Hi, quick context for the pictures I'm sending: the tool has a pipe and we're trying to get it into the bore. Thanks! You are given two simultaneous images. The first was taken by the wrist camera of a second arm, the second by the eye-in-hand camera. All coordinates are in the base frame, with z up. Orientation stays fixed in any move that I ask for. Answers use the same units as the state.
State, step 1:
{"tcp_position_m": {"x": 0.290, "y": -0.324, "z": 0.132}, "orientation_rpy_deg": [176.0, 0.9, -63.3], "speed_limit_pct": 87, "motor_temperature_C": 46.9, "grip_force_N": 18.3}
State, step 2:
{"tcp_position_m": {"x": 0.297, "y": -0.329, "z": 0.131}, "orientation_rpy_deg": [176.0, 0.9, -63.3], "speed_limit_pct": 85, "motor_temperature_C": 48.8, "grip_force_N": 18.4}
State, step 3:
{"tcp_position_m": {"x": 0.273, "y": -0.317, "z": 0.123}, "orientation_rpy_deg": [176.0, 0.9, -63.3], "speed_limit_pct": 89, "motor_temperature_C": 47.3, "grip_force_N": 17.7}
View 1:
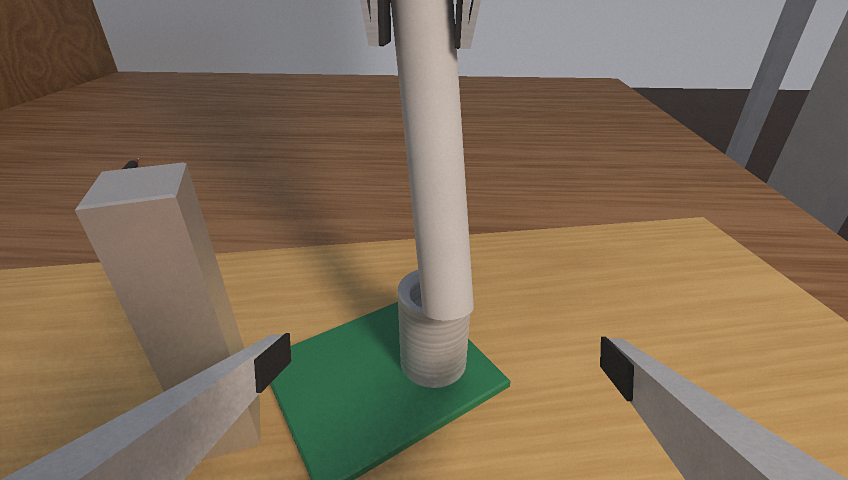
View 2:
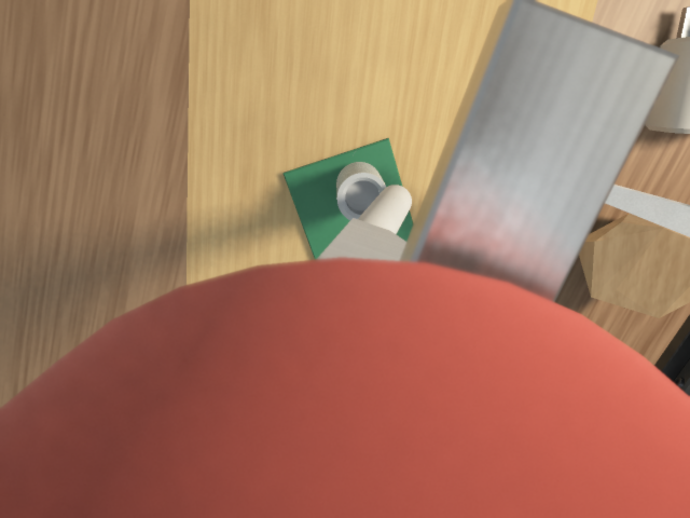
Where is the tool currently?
{"x": 0.273, "y": -0.317, "z": 0.123}
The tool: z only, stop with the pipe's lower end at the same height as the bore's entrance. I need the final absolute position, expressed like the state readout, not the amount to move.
{"x": 0.273, "y": -0.317, "z": 0.118}
